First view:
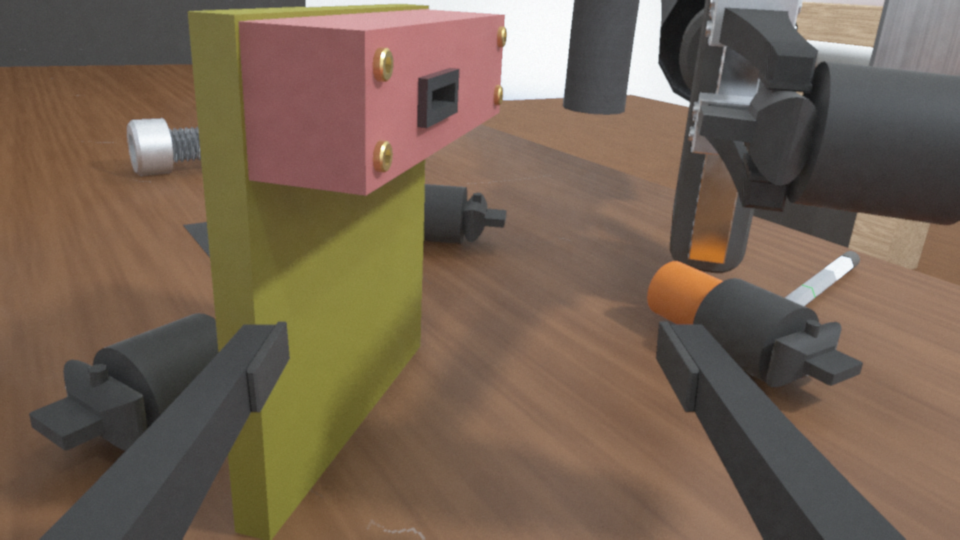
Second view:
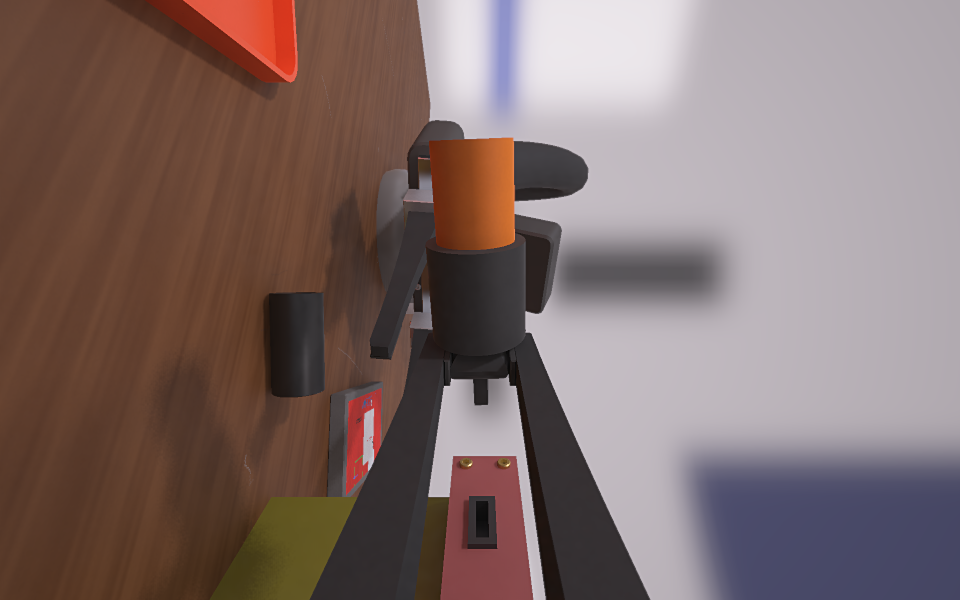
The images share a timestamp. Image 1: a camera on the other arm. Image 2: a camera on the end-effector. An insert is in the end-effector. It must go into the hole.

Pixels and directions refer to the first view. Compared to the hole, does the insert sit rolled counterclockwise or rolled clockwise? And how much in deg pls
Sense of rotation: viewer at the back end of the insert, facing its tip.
Clockwise, 1.6 deg

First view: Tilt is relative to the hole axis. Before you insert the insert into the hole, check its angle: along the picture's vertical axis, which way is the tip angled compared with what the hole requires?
Up

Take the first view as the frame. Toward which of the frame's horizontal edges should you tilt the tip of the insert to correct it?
Toward the bottom edge

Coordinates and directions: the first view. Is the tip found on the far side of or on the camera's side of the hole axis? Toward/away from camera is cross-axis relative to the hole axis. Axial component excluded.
Far side

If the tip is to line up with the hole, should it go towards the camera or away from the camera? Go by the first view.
Towards

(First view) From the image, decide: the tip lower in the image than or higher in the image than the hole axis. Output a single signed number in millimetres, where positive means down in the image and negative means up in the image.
-0.2

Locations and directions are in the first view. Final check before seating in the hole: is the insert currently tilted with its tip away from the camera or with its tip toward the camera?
It is tilted with its tip 1.7° toward the camera.

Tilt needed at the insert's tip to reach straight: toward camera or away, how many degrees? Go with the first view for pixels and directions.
Away, 1.7°

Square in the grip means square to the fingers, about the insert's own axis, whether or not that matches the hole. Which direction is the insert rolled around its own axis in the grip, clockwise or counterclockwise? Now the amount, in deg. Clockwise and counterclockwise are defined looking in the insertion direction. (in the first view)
Clockwise, 1.5 deg
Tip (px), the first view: (699, 119)
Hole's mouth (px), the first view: (444, 96)
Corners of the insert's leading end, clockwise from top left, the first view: (700, 105), (703, 114), (699, 135), (696, 124)
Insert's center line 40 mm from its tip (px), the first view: (930, 149)
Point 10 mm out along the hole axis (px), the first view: (491, 101)
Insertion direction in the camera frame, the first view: [-0.96, -0.15, 0.24]
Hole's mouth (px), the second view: (482, 518)
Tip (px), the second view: (481, 391)
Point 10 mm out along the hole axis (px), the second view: (482, 494)
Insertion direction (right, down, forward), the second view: [0.00, 0.95, 0.32]
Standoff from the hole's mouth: 50.1 mm
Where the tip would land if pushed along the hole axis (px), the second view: (481, 524)
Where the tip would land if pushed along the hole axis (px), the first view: (448, 96)

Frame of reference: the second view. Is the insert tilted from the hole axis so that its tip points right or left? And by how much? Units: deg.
Right, 2.2 deg
